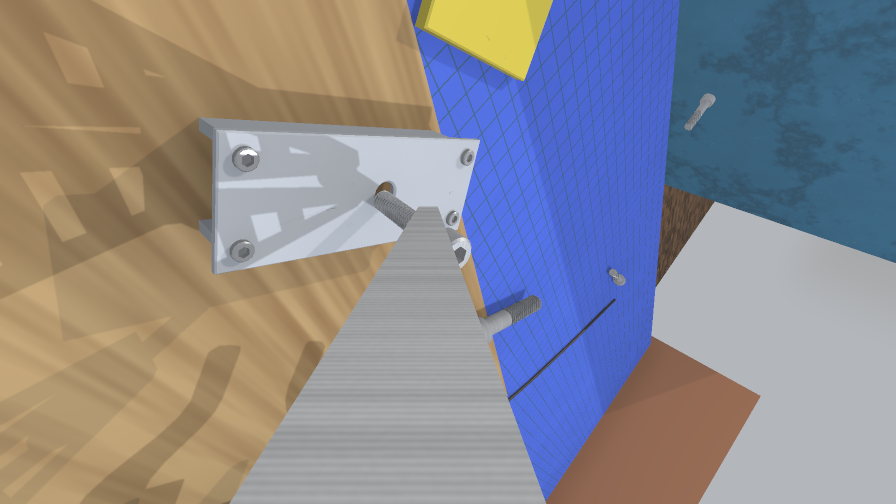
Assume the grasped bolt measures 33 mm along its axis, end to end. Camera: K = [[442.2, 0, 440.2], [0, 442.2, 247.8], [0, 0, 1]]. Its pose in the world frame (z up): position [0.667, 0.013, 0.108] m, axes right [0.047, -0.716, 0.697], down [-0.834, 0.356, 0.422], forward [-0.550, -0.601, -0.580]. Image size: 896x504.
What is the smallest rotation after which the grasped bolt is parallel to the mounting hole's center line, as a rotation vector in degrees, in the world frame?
[7, 0, 0]

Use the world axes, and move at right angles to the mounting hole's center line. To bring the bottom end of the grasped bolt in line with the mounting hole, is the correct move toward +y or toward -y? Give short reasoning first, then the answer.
Move toward the bottom of the picture ≈ -2.0 mm, along [-0.77, 0.64, 0.00]
Move further from the camera ≈ 1.0 mm, along [-0.64, -0.77, 0.00]
y: -2.0 × 0.64 + 1.0 × -0.77 = -2.0 mm
Final answer: -y

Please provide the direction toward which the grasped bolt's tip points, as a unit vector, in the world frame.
[0.01, -0.11, -0.99]

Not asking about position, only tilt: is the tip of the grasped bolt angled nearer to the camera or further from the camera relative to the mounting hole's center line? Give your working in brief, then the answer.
If it were straight, the grasped bolt would be seen about 45° from end-on
It's seen about 40° from end-on
Its tail end leans 45 - 40 = 5° nearer to the camera, so its tip points further from the camera
Final answer: Further

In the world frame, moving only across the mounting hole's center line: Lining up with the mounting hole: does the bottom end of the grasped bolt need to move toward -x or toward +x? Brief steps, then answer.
Move toward the bottom of the picture ≈ -2.0 mm, along [-0.77, 0.64, 0.00]
Move further from the camera ≈ 1.0 mm, along [-0.64, -0.77, 0.00]
x: -2.0 × -0.77 + 1.0 × -0.64 = 0.9 mm
Final answer: +x

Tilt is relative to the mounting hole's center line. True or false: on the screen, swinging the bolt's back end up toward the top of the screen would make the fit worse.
False

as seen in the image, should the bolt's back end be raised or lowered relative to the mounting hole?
it should be raised.

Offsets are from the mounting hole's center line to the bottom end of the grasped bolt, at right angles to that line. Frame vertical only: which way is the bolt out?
Toward the bottom

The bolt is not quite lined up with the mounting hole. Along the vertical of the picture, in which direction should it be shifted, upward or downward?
Upward
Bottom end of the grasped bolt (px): [382, 199]
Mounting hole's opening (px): [385, 193]
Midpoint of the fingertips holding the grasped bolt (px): [428, 229]
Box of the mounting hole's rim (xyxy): [376, 182, 394, 204]
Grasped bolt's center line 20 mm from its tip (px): [424, 231]
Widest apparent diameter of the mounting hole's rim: 24 px
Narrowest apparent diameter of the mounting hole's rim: 17 px
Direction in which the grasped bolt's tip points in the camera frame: [-0.61, -0.47, 0.64]
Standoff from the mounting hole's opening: 0.9 mm
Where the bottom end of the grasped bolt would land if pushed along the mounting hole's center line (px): [380, 198]
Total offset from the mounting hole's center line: 2.2 mm
